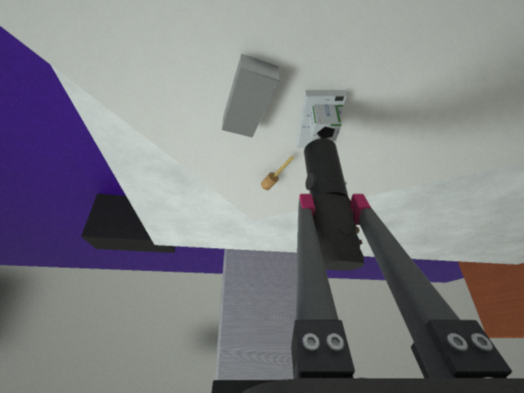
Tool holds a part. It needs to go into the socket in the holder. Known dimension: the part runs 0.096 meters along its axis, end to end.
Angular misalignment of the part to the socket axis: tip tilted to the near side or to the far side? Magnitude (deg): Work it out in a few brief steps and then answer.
If it were straight, the part would be seen about 49° from end-on
It's seen about 47° from end-on
Its rear end leans 49 - 47 = 2° to the near side, so its tip points to the far side
Answer: 2 degrees to the far side
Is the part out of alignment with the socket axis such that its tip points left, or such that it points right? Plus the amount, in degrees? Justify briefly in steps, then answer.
Tip at x=318, y=142
50 mm back along its center line: x=329, y=197
If it were straight, that would be at x=326, y=199
The difference has a component of 2.7 px right
At about 1.56 px/mm, that's 2.7 / 1.56 = 1.7 mm
Its rear end leans asin(1.7 / 50) = 2° that way, so its tip points left
Answer: 2 degrees left
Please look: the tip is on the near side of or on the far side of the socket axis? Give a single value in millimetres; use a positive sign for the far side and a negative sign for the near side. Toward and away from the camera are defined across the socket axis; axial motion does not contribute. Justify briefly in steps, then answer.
Tip at x=318, y=142, socket at x=326, y=133
Gap along the axis ≈ 7.4 mm
Pushed straight in, it lands at x=317, y=134
Its miss has a component of 0.0 px to the far side
Scale that way ≈ 0.89 px/mm
Offset = 0.0 / 0.89 = 0.0 mm
Answer: 0.0
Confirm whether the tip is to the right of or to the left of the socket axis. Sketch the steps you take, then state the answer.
Tip at x=318, y=142, socket at x=326, y=133
Gap along the axis ≈ 7.4 mm
Pushed straight in, it lands at x=317, y=134
Its miss has a component of 9.0 px left
Scale that way ≈ 1.34 px/mm
Offset = 9.0 / 1.34 = 6.7 mm
Answer: left
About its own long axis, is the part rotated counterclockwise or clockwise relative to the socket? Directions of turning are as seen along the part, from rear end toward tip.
clockwise
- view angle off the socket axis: 48 degrees
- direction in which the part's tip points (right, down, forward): [-0.02, -0.85, 0.53]
